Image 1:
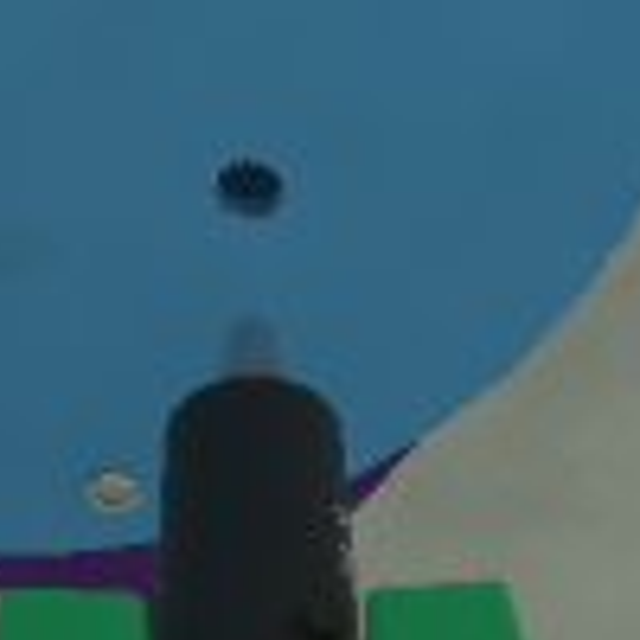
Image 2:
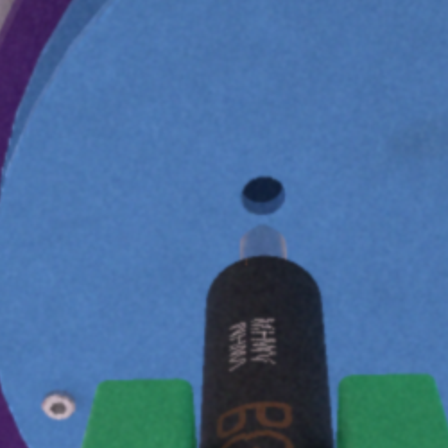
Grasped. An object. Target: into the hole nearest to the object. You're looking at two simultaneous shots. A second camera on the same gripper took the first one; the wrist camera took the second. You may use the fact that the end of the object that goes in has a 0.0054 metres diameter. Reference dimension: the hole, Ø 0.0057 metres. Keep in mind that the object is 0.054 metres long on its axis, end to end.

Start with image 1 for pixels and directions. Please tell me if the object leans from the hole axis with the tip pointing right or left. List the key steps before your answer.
Tip at (252, 329)
30 mm back along its center line: (255, 590)
If it were straight, that would be at (224, 577)
The difference has a component of 32.4 px right
At about 16.26 px/mm, that's 32.4 / 16.26 = 2.0 mm
Its back end leans asin(2.0 / 30) = 4° that way, so its tip points left
So: left
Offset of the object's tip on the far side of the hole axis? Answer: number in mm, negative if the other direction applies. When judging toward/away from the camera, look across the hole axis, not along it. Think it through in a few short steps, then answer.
Image 1: tip at (252, 329), hole at (248, 191)
Image 2: tip at (262, 234), hole at (263, 196)
Let g be the gap along the axis, d the offset away from image 1's camera, and s the offset to the right in image 1
s ≈ 1.6 mm
In image 1 it looks 11.0 mm out along the axis: 0.5 g + 0.87 d - 0.01 s = 11.0
In image 2 it looks 4.3 mm out along the axis: 0.53 g - 0.83 d - 0.18 s = 4.3
Solving: g = 15.0 mm, d = 4.0 mm
So: +4.0
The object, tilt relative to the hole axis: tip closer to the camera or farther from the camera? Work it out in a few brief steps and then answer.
Tip at (252, 329)
30 mm back along its center line: (255, 590)
If it were straight, that would be at (224, 577)
The difference has a component of 11.0 px farther from the camera
At about 10.95 px/mm, that's 11.0 / 10.95 = 1.0 mm
Its back end leans asin(1.0 / 30) = 2° that way, so its tip points closer to the camera
So: closer
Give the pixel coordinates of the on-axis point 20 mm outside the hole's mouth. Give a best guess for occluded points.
(231, 319)
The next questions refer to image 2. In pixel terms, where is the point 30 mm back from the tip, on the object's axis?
(265, 401)
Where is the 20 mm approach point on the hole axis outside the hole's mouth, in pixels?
(276, 290)
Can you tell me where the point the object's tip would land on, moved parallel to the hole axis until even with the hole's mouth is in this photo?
(253, 167)
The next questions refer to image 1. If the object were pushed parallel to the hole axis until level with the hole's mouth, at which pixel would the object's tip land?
(263, 233)
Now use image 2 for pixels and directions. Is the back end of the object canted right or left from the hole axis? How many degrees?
left, 3°
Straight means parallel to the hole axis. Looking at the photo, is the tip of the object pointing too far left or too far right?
It's pointing too far right.
